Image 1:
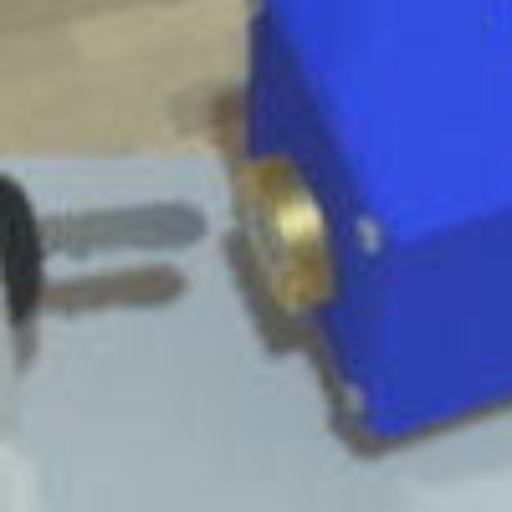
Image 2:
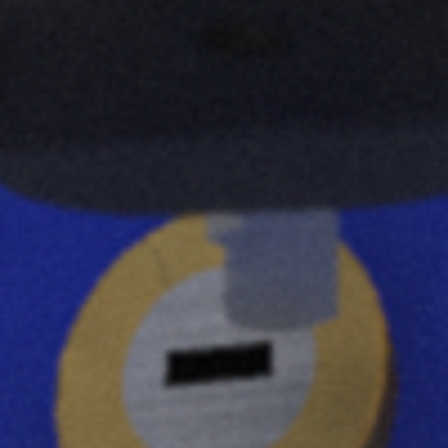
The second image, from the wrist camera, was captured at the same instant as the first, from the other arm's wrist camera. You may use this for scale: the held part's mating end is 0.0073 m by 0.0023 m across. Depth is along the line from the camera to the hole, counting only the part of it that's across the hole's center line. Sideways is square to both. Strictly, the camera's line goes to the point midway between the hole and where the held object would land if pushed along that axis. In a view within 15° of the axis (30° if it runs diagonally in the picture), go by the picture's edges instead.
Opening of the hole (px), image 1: (266, 239)
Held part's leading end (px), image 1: (204, 223)
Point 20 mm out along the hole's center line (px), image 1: (136, 283)
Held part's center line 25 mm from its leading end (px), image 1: (34, 243)
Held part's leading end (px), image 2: (282, 314)
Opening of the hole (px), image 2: (219, 364)
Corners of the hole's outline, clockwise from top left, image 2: (166, 351), (274, 339), (273, 378), (163, 389)
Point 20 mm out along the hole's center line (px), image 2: (146, 234)
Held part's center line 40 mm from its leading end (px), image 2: (252, 59)
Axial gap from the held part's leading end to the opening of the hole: 7.4 mm
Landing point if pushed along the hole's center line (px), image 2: (302, 358)
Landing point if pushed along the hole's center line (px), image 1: (251, 207)
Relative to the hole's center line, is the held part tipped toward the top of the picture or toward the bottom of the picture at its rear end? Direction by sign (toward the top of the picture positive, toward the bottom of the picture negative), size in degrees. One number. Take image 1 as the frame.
11
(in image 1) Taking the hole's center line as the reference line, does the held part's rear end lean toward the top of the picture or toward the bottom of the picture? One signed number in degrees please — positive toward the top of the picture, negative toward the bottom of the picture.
11
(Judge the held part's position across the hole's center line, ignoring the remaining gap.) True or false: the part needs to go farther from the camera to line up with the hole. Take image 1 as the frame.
False
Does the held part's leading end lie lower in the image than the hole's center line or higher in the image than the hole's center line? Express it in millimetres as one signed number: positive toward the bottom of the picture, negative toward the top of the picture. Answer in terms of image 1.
-5.1
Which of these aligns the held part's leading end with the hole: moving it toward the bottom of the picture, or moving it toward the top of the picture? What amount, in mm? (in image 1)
Down, 5.1 mm
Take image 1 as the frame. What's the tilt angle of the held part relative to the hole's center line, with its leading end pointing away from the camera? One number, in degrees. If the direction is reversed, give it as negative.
2
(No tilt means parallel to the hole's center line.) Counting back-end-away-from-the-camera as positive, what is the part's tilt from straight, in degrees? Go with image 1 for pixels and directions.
-2 degrees
